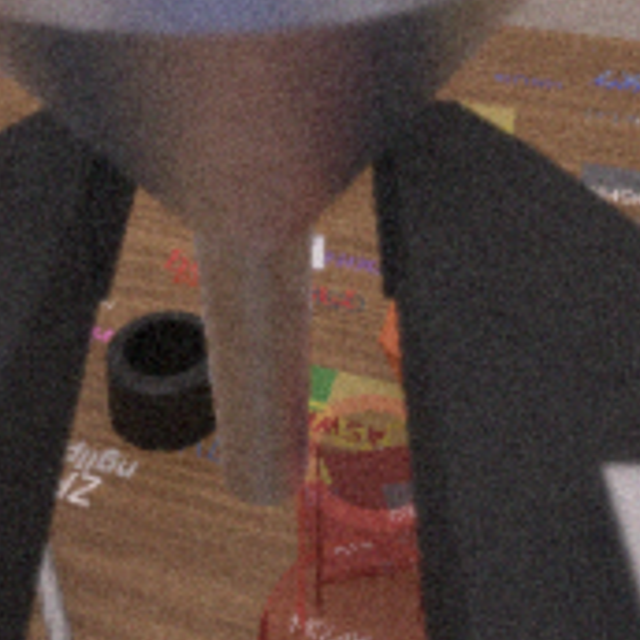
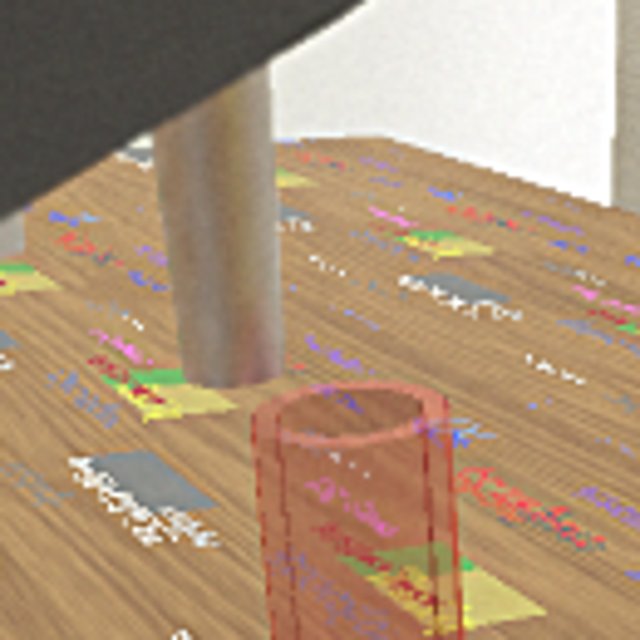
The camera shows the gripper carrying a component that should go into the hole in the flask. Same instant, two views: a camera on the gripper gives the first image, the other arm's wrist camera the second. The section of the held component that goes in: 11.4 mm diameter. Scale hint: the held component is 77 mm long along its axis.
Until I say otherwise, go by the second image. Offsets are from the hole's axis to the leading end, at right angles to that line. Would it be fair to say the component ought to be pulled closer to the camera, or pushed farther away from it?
pulled

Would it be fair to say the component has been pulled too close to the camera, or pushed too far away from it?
pushed

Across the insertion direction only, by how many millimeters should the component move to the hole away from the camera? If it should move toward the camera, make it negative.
-7.4 mm

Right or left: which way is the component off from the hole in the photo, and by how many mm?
Left, 9.6 mm

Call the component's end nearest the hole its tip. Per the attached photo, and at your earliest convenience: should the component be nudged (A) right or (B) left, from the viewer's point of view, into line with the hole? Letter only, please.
A

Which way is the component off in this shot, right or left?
It's off to the left.
